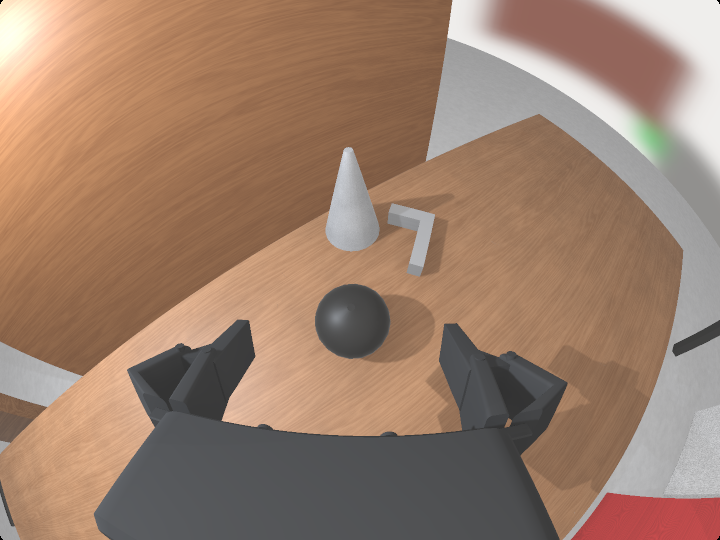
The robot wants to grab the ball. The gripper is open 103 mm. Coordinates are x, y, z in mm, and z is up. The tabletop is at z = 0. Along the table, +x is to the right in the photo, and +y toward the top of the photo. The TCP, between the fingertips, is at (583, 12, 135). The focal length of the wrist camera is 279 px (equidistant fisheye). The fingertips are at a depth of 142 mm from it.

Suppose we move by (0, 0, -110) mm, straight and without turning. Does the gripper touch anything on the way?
No

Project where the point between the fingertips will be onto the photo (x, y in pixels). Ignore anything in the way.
(352, 373)

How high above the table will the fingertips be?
26 mm

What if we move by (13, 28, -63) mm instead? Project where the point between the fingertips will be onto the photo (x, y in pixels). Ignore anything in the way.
(367, 328)

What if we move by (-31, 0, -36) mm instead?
(301, 356)

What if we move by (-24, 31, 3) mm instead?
(303, 288)
